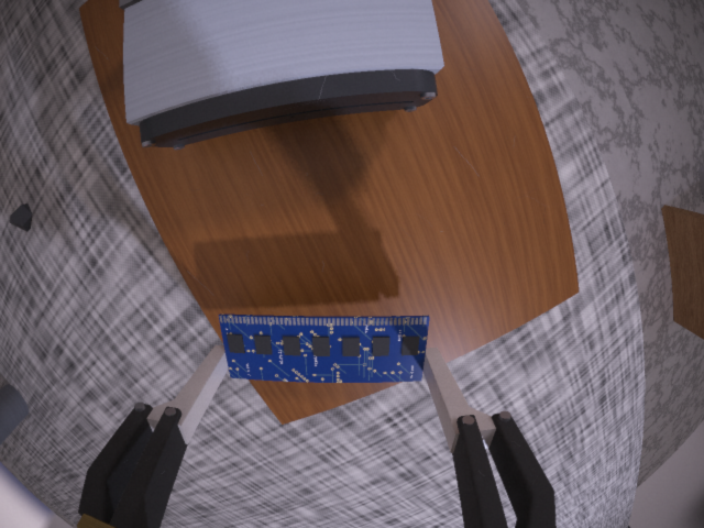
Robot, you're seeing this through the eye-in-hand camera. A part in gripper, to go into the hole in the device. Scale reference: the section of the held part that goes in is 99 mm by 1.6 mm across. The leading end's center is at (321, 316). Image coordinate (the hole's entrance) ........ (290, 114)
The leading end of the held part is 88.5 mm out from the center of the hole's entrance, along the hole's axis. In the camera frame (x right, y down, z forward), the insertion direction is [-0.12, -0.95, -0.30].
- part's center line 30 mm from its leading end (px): (323, 370)
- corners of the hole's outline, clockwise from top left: (178, 139), (412, 101), (410, 102), (181, 139)
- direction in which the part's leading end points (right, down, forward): [0.00, -0.95, -0.30]
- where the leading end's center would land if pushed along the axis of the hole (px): (290, 114)
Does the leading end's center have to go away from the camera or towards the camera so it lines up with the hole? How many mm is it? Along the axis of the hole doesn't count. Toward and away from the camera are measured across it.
Can't tell exactly from this view: probably between 4.0 mm towards and 6.0 mm away. A closer look or another angle would help.
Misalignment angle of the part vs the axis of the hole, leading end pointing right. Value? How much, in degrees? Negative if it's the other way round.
7.1
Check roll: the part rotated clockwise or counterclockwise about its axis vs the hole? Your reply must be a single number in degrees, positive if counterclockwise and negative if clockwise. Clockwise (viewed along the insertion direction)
2.7
